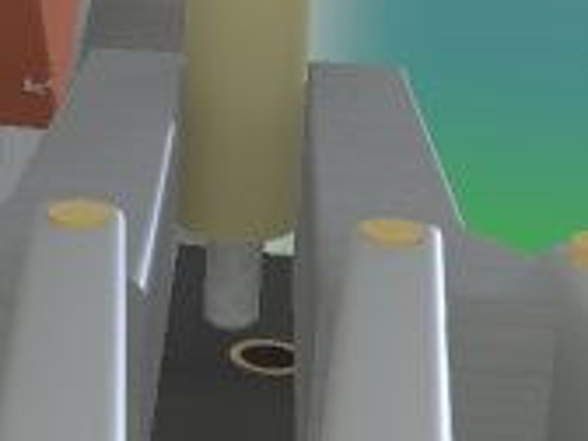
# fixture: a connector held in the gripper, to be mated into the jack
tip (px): (230, 322)
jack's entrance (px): (269, 356)
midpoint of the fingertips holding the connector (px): (240, 164)
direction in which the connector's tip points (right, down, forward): [-0.06, 0.96, 0.26]
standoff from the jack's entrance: 3 mm
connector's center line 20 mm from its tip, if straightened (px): (249, 134)
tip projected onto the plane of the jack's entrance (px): (227, 352)
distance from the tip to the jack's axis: 4 mm
